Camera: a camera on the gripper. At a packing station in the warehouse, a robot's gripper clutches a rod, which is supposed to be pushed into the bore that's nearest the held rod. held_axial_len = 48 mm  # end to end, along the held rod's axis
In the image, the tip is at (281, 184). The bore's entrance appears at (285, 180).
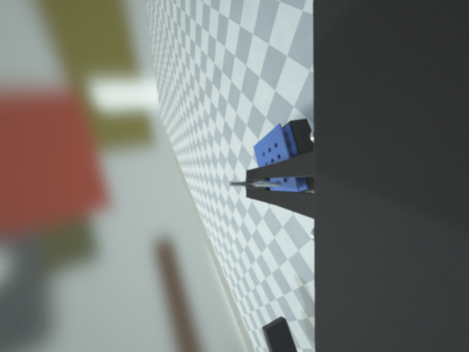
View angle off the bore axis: 52°
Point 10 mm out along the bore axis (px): (275, 181)
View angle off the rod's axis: 53°
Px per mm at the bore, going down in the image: 1.1
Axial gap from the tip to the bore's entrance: 3 mm
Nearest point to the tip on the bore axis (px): (281, 180)
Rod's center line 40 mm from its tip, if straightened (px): (239, 190)
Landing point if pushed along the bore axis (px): (284, 183)
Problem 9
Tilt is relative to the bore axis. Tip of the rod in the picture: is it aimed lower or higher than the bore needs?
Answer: lower
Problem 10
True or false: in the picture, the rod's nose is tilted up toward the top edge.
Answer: False
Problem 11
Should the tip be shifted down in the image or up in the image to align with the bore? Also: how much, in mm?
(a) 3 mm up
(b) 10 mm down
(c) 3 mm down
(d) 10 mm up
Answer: a
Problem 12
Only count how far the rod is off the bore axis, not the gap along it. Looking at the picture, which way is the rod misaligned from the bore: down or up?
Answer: Down
